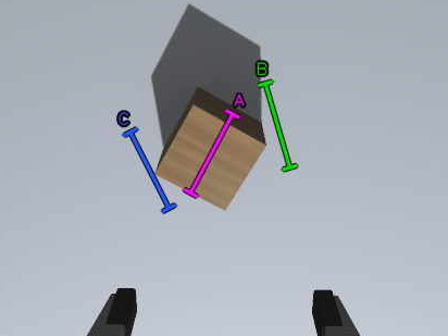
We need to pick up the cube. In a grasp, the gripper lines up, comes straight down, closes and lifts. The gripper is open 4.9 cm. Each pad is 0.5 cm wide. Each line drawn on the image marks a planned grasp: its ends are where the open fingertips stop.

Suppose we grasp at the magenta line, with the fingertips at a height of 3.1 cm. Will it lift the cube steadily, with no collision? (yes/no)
yes
